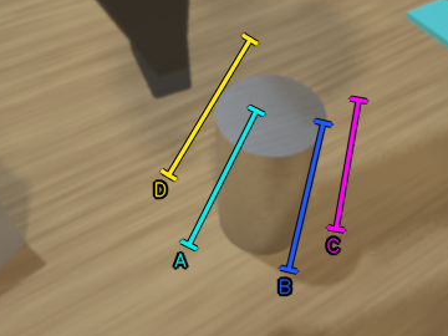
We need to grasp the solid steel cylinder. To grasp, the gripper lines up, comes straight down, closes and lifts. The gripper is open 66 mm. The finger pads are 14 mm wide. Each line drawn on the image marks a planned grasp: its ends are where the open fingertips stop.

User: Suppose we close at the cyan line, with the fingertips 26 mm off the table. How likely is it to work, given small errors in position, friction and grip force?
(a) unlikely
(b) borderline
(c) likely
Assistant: c
